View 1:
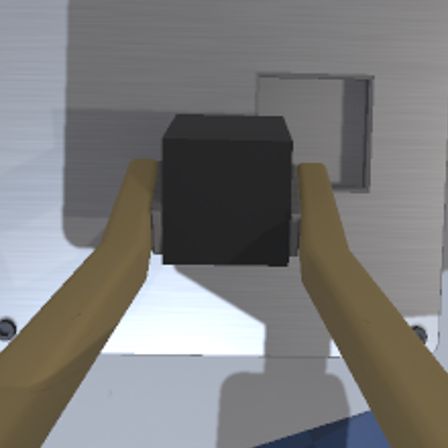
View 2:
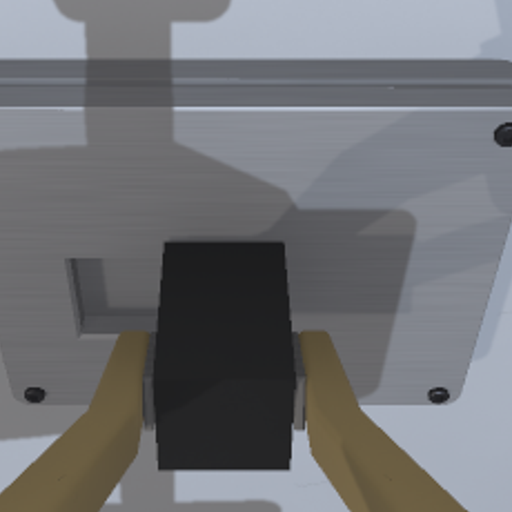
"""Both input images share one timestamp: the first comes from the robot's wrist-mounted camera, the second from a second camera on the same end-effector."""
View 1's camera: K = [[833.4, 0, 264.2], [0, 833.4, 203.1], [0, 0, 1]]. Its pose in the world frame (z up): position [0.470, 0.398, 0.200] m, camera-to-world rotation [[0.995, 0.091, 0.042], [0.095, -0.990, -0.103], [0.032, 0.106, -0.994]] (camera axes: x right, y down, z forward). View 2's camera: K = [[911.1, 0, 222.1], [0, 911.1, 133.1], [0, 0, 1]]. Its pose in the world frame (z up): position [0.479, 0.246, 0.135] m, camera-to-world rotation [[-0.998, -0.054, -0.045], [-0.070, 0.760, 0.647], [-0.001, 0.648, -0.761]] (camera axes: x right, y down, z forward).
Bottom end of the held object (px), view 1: (229, 167)
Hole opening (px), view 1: (313, 133)
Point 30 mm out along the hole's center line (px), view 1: (327, 136)
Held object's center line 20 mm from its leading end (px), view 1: (227, 186)
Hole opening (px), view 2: (134, 300)
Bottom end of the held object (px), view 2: (224, 285)
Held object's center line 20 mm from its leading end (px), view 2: (224, 361)
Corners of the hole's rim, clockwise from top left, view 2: (69, 261), (192, 261), (194, 337), (81, 337)
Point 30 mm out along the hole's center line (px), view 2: (122, 430)
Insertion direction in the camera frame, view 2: [0.00, -0.65, 0.76]
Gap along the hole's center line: 2.6 mm
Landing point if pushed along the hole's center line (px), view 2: (224, 275)
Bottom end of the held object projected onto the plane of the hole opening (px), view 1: (229, 166)

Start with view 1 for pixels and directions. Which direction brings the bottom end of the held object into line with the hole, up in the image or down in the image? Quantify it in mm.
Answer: 7.5 mm up

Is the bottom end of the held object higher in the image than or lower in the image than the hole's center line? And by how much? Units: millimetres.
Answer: 7.5 mm lower

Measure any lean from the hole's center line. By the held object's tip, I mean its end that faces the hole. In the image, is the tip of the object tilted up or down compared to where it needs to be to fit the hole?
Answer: up

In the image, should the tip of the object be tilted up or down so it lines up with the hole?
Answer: down

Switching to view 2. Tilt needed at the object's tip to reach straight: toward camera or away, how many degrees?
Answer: Toward, 7°

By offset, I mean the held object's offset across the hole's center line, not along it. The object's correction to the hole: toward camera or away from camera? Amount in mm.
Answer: Away from camera, 9.1 mm.

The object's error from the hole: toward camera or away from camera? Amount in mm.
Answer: Toward camera, 9.1 mm.
